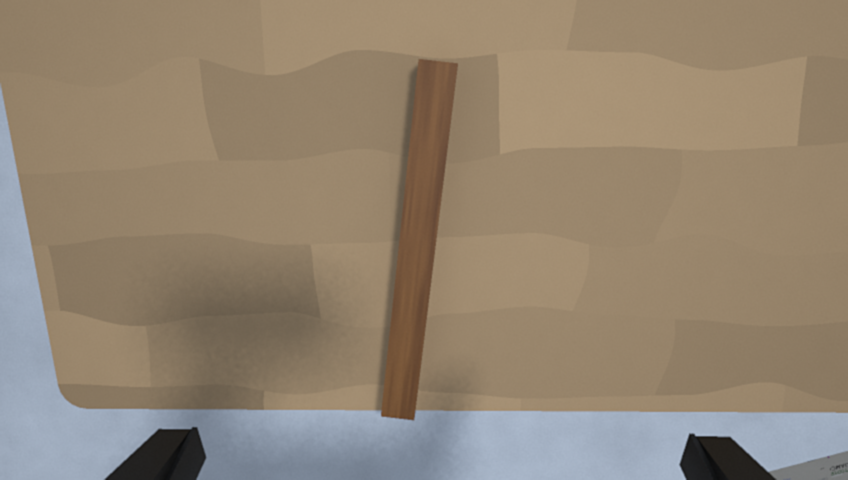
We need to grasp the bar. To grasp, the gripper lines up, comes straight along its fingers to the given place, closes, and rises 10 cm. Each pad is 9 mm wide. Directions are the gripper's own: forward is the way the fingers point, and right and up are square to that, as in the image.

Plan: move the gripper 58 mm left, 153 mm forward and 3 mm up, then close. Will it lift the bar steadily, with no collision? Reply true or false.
false

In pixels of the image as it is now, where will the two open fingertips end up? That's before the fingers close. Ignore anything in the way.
(207, 168) and (422, 167)

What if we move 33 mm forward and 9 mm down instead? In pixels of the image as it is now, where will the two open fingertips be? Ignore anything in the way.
(257, 367) and (625, 370)
